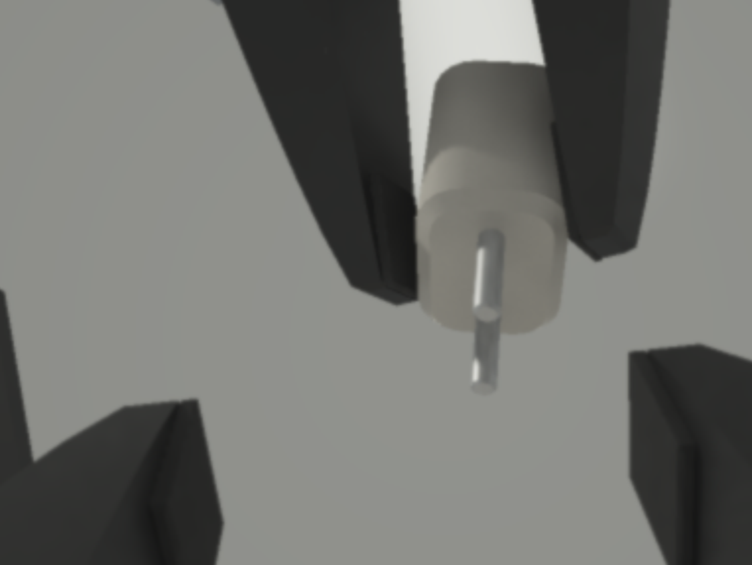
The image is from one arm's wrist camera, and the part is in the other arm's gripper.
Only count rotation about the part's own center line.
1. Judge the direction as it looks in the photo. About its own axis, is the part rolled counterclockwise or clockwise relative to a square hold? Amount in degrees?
23 degrees clockwise

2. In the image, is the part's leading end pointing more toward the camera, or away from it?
Toward

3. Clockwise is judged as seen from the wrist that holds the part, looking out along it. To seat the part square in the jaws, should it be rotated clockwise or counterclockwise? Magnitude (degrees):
23 degrees clockwise
